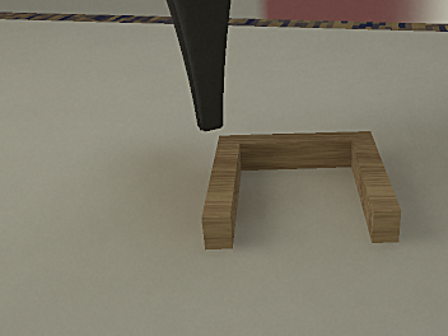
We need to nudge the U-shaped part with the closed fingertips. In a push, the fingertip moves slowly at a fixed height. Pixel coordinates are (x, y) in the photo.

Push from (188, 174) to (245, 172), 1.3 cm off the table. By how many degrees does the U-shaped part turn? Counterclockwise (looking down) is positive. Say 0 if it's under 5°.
0

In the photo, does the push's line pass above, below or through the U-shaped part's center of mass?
Through it

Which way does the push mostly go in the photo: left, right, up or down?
right
